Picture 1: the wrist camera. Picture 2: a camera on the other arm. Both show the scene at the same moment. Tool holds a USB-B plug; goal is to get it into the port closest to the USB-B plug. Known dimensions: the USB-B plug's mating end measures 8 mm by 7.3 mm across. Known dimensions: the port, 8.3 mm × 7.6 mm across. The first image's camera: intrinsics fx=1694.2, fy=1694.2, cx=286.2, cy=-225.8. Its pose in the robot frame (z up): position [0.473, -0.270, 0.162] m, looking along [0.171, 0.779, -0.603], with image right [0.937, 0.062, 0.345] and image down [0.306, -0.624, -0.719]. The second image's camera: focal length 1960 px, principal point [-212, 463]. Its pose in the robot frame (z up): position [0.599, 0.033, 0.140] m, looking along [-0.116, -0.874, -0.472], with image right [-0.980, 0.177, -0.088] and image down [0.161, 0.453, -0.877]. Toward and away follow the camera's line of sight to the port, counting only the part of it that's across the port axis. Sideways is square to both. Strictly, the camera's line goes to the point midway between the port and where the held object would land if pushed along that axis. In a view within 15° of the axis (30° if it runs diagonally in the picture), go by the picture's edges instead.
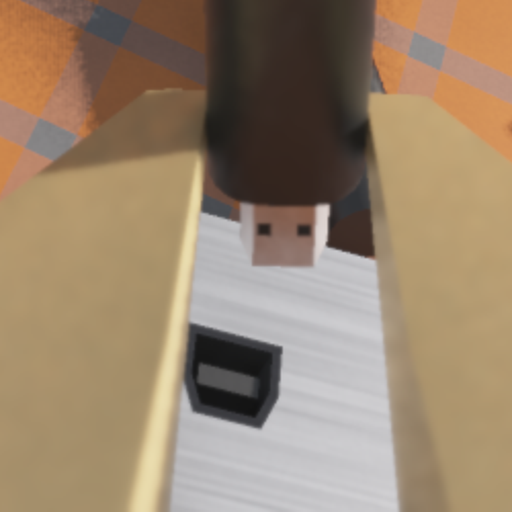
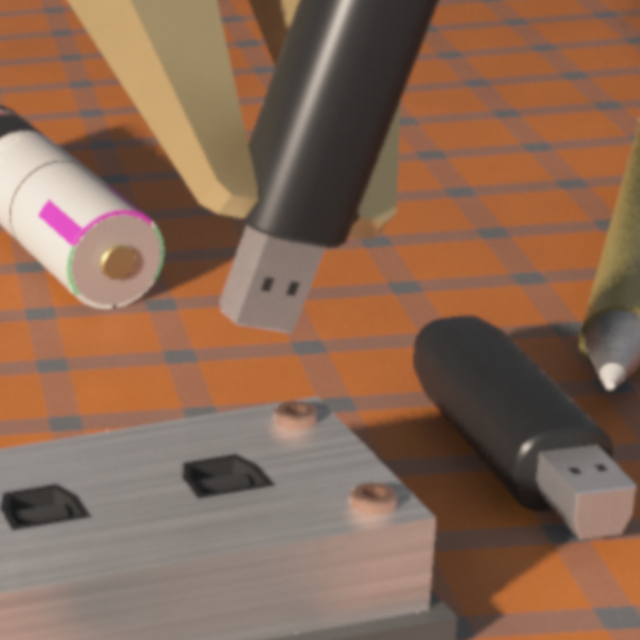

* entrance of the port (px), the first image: [231, 376]
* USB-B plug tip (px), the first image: [283, 234]
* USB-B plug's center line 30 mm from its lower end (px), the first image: [289, 9]
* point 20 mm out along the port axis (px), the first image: [301, 268]
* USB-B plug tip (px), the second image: [251, 317]
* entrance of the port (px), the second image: [223, 475]
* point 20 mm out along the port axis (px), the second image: [225, 333]
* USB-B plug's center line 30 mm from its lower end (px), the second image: [337, 82]
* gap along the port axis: 22 mm
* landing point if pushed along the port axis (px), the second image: [247, 476]
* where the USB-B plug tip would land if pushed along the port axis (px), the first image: [207, 357]
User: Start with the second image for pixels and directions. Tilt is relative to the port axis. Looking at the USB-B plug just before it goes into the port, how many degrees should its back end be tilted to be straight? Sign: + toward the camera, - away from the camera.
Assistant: +7°
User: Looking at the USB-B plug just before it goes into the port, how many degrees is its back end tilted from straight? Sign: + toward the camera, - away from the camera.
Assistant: -7°
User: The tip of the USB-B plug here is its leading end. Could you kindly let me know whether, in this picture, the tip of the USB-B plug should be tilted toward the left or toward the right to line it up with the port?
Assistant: The tip should be tilted toward the right.
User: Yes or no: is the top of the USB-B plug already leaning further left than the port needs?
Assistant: no
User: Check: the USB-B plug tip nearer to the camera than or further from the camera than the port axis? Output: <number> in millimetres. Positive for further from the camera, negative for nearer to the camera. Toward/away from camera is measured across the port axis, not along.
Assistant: 0
